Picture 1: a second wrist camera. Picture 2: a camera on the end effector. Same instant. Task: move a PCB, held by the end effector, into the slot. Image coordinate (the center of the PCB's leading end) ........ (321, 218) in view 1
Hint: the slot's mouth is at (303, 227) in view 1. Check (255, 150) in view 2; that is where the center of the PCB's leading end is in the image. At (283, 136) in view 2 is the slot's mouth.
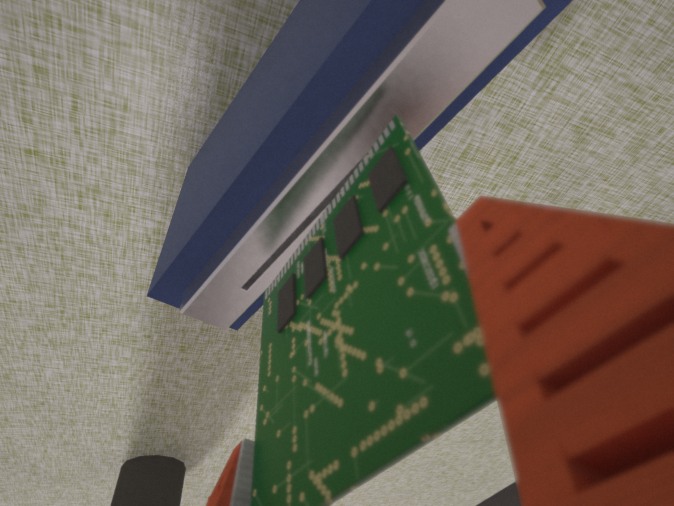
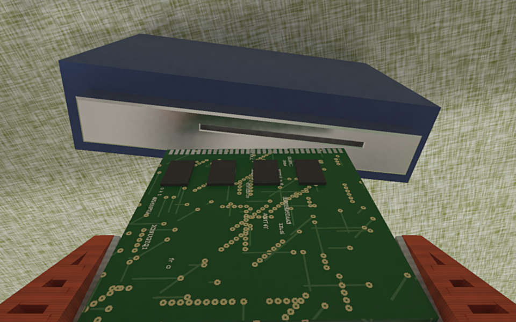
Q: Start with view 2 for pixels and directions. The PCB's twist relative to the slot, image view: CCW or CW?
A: CCW
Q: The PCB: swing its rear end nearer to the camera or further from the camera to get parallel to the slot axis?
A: Nearer
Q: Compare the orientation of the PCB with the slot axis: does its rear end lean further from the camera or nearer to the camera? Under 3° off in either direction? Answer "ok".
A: ok
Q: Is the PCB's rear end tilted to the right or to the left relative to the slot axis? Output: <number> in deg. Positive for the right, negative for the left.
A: 0
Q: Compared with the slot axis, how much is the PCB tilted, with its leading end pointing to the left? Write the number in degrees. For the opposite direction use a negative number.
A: 0
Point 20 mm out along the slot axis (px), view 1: (307, 273)
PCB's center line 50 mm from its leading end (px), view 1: (339, 386)
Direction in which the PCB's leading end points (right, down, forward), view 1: [-0.08, -0.65, 0.75]
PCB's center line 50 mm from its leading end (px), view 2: (257, 254)
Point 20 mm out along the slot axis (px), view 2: (288, 160)
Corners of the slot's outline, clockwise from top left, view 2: (201, 124), (362, 142), (361, 147), (201, 130)
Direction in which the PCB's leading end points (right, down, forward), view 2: [-0.01, -0.51, 0.86]
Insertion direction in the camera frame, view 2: [-0.02, -0.48, 0.87]
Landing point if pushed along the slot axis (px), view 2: (255, 139)
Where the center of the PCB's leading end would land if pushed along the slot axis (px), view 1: (319, 198)
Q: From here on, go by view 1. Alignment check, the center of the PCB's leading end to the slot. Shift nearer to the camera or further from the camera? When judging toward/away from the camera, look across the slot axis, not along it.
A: Further
